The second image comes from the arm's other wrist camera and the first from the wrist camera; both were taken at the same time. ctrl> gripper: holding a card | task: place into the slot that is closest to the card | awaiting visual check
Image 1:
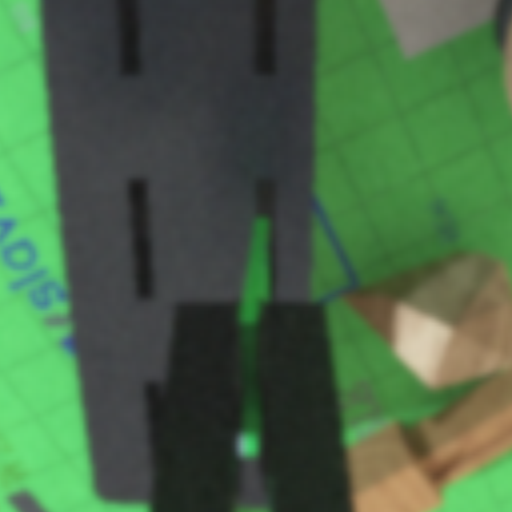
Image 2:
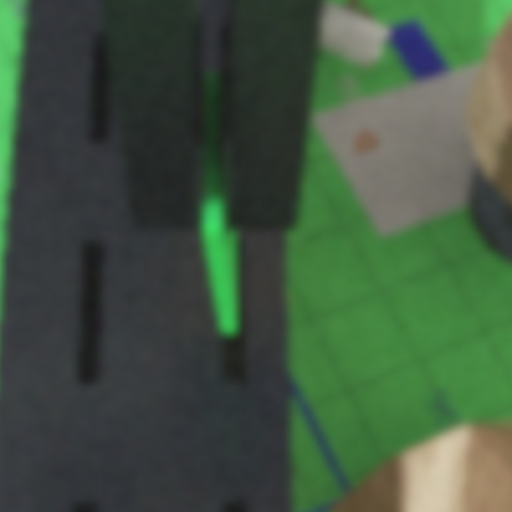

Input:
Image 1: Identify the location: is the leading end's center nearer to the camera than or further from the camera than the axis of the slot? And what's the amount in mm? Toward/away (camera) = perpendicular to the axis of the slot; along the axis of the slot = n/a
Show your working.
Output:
Image 1: leading end at [262, 280], slot at [265, 242]
Image 2: leading end at [228, 259], slot at [233, 307]
Let g be the gap along the axis, d the offset away from image 1's camera, and s the offset to the right in image 1
s ≈ -0.4 mm
In image 1 it looks 6.7 mm out along the axis: 0.45 g + 0.89 d = 6.7
In image 2 it looks 7.3 mm out along the axis: 0.41 g - 0.91 d - 0.06 s = 7.3
Solving: g = 16.2 mm, d = -0.7 mm
So: nearer, 0.7 mm

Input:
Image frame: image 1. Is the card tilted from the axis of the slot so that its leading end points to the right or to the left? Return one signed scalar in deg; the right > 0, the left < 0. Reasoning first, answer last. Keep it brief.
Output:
Leading end at [262, 280]
30 mm back along its center line: [250, 383]
If it were straight, that would be at [259, 383]
The difference has a component of 9.0 px to the left
At about 7.04 px/mm, that's 9.0 / 7.04 = 1.3 mm
Its rear end leans asin(1.3 / 30) = 2° that way, so its leading end points to the right
So: 2

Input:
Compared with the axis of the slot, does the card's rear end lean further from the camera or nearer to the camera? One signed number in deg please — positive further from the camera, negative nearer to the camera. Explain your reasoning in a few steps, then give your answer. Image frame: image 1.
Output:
If it were straight, the card would be seen about 29° from end-on
It's seen about 30° from end-on
Its rear end leans 30 - 29 = 1° further from the camera, so its leading end points nearer to the camera
So: 1

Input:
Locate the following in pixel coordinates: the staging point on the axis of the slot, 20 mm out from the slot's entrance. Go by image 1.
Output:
[264, 295]

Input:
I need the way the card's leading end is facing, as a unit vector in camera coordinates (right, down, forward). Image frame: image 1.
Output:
[0.07, -0.40, 0.91]

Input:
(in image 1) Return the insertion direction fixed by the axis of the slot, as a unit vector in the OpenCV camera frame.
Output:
[0.03, -0.40, 0.92]

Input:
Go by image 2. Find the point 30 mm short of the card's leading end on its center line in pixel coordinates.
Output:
[213, 154]

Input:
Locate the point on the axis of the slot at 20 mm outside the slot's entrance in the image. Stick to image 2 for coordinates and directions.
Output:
[230, 251]

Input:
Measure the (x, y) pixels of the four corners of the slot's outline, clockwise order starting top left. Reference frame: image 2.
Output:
[221, 238], [243, 237], [245, 380], [222, 380]

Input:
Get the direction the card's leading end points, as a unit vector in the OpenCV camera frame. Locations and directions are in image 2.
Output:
[0.09, 0.33, 0.94]

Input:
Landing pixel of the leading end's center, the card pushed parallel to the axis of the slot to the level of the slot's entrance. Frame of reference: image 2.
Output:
[231, 303]

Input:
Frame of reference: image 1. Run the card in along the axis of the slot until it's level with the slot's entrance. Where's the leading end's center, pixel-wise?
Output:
[263, 238]
